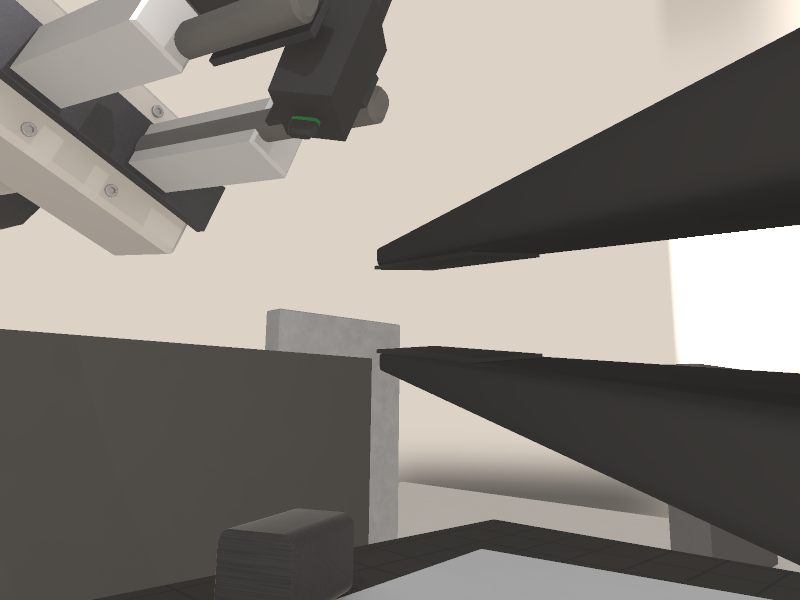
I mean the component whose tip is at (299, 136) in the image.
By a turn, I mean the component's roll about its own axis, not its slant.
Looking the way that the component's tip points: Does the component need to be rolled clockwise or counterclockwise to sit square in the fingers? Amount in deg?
Clockwise, 22 degrees

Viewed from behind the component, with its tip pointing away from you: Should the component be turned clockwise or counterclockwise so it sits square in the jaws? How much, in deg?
Clockwise, 22 degrees

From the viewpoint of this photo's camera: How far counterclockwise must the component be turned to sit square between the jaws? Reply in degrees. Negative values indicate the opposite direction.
22
